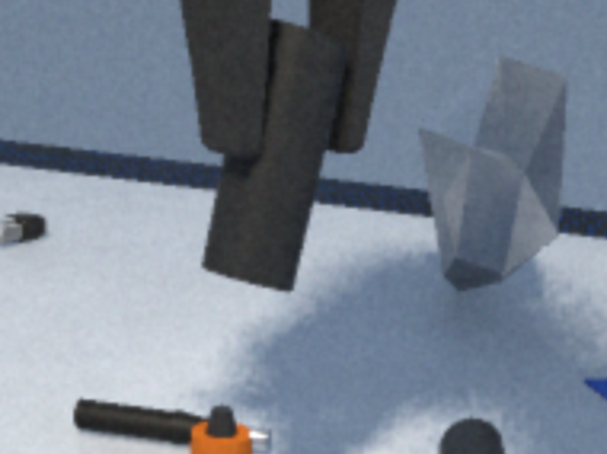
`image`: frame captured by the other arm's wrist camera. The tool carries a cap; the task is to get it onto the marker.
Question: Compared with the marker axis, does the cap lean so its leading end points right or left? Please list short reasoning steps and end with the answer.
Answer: Leading end at [247, 279]
30 mm back along its center line: [282, 118]
If it were straight, that would be at [250, 113]
The difference has a component of 32.7 px right
At about 5.42 px/mm, that's 32.7 / 5.42 = 6.0 mm
Its upper end leans asin(6.0 / 30) = 12° that way, so its leading end points left
So: left
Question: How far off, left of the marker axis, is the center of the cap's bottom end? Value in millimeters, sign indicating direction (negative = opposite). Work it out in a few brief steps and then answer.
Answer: Leading end at [247, 279], marker at [221, 408]
Gap along the axis ≈ 27.2 mm
Pushed straight on, it lands at [244, 409]
Its miss has a component of 22.9 px right
Scale that way ≈ 4.73 px/mm
Offset = 22.9 / 4.73 = 4.8 mm
So: -4.8
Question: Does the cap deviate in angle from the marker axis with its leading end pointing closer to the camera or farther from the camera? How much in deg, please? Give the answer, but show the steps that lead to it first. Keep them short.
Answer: If it were straight, the cap would be seen about 76° from end-on
It's seen about 86° from end-on
Its upper end leans 86 - 76 = 10° farther from the camera, so its leading end points closer to the camera
So: closer, 10°
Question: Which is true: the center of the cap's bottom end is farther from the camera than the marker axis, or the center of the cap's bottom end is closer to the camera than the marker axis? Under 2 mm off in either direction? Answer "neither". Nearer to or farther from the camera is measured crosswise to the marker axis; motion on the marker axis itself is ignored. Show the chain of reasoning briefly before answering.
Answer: Leading end at [247, 279], marker at [221, 408]
Gap along the axis ≈ 27.2 mm
Pushed straight on, it lands at [244, 409]
Its miss has a component of 0.3 px farther from the camera
Scale that way ≈ 1.75 px/mm
Offset = 0.3 / 1.75 = 0.2 mm
So: neither
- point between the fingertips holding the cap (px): [285, 152]
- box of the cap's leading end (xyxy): [200, 267, 292, 292]
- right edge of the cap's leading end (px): [292, 291]
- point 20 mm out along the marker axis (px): [222, 315]
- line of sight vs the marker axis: 68°
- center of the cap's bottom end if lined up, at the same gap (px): [222, 278]
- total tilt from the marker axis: 16°
